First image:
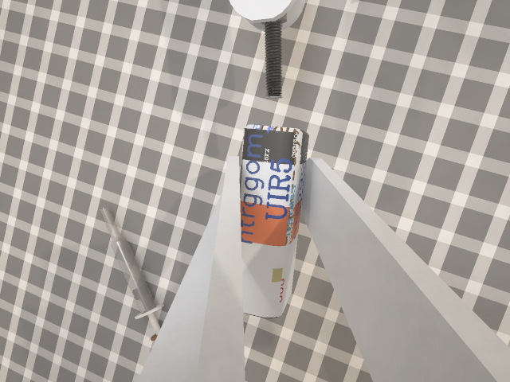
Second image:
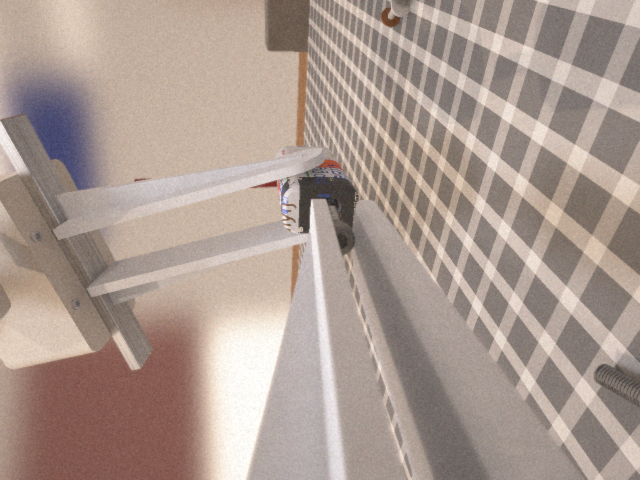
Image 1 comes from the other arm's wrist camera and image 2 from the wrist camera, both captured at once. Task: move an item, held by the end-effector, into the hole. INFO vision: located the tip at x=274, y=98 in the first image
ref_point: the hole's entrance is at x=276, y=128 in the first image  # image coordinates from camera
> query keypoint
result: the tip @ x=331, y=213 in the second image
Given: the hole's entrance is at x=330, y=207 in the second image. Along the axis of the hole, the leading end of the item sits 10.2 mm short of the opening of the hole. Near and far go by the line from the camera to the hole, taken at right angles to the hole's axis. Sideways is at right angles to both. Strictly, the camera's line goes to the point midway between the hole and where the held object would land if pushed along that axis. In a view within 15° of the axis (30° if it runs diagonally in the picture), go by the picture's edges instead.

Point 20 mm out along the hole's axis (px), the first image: x=282, y=70
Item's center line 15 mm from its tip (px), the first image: x=273, y=52
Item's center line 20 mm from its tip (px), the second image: x=336, y=230
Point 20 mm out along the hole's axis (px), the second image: x=339, y=228
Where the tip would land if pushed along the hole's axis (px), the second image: x=327, y=203
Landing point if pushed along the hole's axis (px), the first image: x=271, y=127

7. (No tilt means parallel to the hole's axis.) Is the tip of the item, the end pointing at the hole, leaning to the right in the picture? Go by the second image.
Yes

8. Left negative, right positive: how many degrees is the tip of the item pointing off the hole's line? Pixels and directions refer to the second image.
2°

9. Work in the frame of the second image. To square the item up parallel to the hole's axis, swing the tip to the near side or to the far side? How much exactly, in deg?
Near side, 7°

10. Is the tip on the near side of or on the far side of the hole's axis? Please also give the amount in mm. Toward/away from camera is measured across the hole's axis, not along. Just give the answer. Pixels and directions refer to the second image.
Near side, 2 mm

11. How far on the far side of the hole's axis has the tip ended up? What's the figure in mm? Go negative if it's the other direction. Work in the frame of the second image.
-2

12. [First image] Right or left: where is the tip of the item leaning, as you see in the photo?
right

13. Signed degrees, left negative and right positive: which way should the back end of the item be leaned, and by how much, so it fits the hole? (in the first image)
+7°
